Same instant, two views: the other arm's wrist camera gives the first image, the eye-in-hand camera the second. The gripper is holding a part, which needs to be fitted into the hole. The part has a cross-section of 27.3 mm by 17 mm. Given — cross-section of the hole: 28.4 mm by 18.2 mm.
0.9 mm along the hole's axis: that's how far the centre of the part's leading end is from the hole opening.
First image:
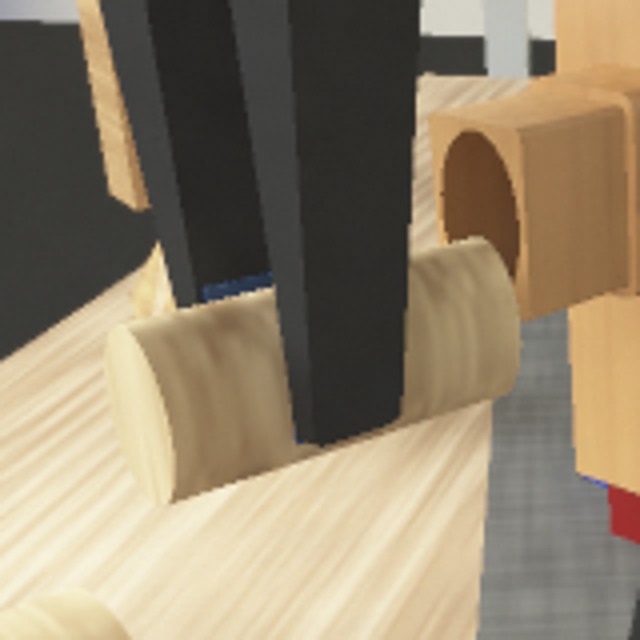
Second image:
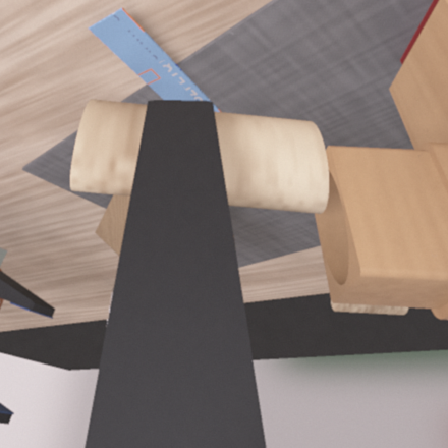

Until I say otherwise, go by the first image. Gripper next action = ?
Swing the part's back end 5 degrees to the near side, pivoting on its tip. Shift the part 15.7 mm toward the top of the picture and 5.3 mm to the near side. Then push it straight in.
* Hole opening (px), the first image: (480, 218)
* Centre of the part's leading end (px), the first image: (487, 318)
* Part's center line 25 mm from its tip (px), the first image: (361, 354)
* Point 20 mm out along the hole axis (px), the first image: (385, 244)
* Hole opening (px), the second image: (330, 221)
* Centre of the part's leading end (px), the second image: (313, 164)
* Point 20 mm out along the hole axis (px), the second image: (248, 217)
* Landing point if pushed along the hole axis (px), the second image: (316, 164)
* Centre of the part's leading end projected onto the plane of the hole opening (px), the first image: (491, 317)
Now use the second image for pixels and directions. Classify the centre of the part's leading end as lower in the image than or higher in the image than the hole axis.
Higher
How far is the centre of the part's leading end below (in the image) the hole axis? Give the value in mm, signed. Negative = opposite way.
-13.9
